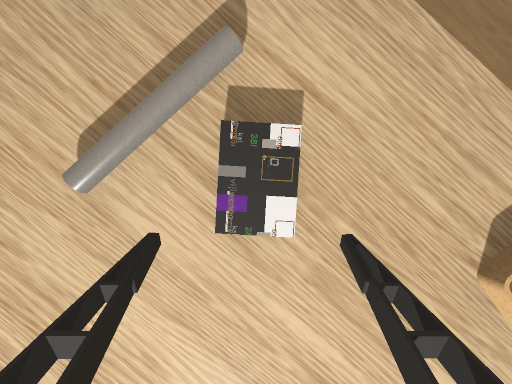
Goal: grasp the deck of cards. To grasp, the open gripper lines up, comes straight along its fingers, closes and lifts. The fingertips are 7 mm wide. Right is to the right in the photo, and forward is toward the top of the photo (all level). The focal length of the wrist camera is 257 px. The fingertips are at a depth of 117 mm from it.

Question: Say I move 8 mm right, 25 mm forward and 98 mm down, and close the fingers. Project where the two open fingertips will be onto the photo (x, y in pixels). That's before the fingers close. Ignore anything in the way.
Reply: [211, 183] and [309, 184]

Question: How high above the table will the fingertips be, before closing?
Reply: 11 mm

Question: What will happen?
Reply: It's held firmly, and lifts cleanly.
